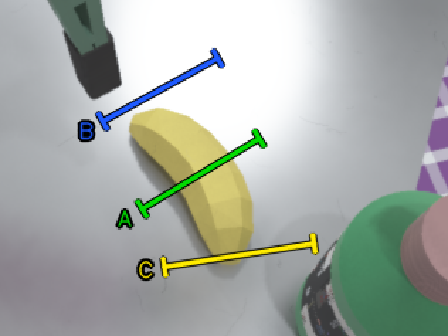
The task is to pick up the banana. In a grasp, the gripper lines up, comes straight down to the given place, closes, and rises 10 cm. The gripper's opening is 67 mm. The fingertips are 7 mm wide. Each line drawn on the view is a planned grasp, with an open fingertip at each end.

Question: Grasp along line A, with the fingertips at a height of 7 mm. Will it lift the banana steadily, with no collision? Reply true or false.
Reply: true
